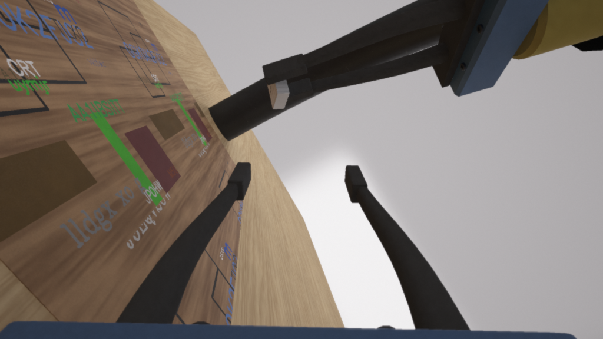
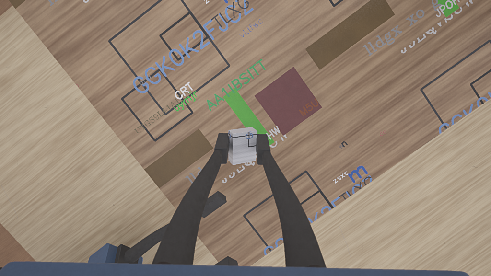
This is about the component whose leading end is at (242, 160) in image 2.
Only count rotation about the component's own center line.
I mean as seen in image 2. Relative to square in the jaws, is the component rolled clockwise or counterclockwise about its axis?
counterclockwise

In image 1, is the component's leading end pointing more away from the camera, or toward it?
toward
